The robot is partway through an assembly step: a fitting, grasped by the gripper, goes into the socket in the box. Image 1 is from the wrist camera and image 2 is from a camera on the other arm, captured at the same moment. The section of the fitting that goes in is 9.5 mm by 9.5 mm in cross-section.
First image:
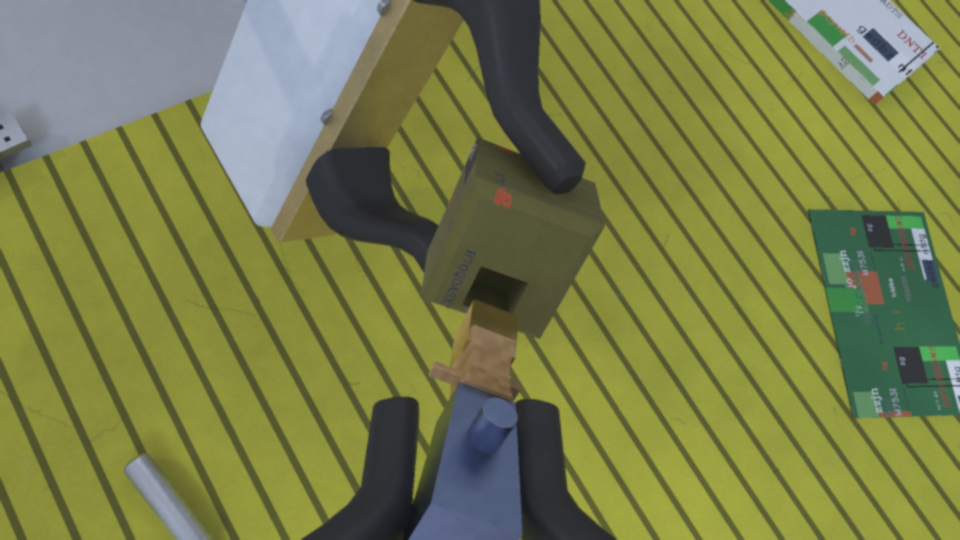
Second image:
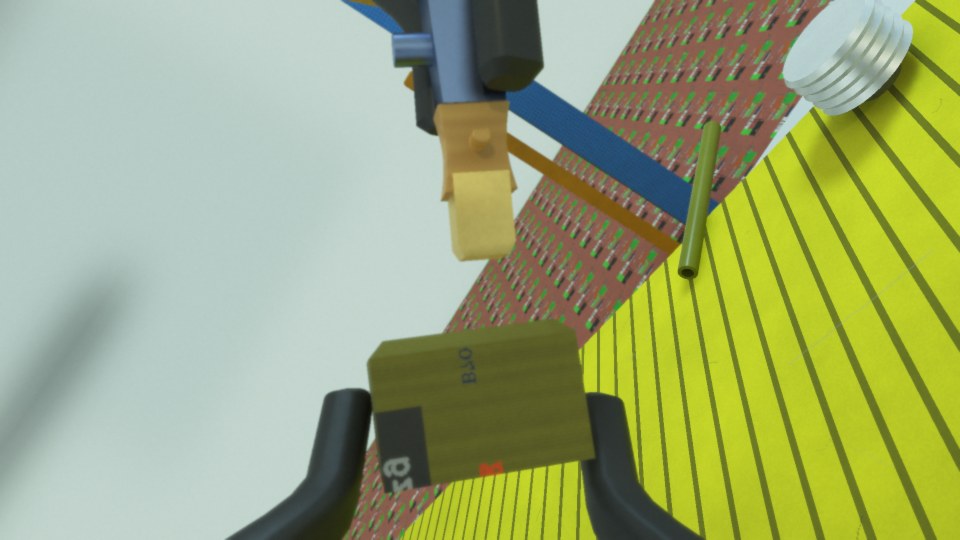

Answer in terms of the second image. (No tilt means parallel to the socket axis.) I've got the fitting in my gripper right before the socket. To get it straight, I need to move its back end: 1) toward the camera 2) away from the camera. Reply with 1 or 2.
2
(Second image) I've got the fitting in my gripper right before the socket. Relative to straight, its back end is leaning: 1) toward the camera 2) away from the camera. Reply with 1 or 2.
1
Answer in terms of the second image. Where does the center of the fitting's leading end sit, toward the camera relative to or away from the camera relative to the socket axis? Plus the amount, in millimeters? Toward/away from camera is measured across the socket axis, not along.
toward, 2.4 mm
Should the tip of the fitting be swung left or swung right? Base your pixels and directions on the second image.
It should be swung right.
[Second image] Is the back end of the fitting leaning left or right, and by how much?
Right, 2.8°
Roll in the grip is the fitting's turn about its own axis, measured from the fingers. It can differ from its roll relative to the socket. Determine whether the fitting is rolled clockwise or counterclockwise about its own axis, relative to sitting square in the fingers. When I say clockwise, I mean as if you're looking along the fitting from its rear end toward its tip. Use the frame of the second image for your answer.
clockwise
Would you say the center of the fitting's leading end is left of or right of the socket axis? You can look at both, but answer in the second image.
left
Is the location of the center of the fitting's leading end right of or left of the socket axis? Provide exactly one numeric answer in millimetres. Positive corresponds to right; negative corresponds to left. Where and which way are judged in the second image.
-1.0
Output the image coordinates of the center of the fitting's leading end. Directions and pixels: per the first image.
(487, 320)
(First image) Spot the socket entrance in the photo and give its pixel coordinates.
(494, 294)
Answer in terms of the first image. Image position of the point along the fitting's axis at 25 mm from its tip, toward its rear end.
(475, 409)
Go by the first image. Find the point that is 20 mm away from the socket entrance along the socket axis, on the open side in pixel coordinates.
(494, 354)
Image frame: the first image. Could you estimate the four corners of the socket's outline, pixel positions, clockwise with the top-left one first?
(480, 266), (528, 283), (508, 320), (461, 305)
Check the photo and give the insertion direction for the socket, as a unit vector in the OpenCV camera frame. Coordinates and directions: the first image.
[0.02, -0.55, 0.84]
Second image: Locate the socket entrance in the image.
(500, 328)
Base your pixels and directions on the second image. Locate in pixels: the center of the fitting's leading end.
(484, 257)
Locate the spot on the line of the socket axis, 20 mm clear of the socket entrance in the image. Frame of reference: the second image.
(484, 214)
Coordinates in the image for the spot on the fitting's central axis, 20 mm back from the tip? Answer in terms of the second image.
(473, 142)
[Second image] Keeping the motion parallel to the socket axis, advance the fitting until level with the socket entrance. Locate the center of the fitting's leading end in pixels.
(494, 328)
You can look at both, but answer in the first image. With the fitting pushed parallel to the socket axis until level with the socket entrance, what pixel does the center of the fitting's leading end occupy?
(488, 285)
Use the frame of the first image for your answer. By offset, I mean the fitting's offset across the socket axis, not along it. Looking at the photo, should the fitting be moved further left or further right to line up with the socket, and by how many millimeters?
Further right, 1.5 mm
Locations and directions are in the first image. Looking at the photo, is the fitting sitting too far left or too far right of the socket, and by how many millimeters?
Too far left, 1.5 mm
